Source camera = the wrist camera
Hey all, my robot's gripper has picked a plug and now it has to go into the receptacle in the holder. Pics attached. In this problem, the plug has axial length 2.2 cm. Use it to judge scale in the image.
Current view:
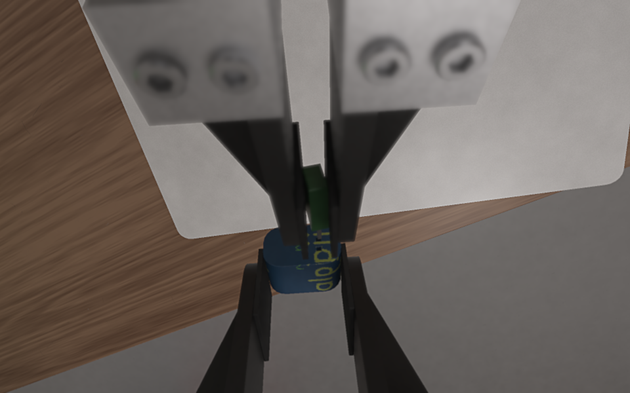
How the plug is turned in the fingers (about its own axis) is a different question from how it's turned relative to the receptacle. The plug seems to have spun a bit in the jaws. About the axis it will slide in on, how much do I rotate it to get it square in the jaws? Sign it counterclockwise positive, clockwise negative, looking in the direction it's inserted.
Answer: -10°
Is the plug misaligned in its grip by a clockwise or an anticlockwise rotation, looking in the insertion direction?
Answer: Anticlockwise
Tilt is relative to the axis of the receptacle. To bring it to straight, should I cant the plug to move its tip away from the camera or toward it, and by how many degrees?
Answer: Tip toward the camera, 2°
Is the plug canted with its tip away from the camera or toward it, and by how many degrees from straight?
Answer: Tip away from the camera, 2°
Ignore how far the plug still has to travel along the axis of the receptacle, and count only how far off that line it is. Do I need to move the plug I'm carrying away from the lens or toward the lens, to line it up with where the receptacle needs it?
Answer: I need to move it away from the lens.
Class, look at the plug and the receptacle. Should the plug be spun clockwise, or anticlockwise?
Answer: clockwise
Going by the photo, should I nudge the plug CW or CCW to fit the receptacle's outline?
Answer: Nudge it 10° CW.
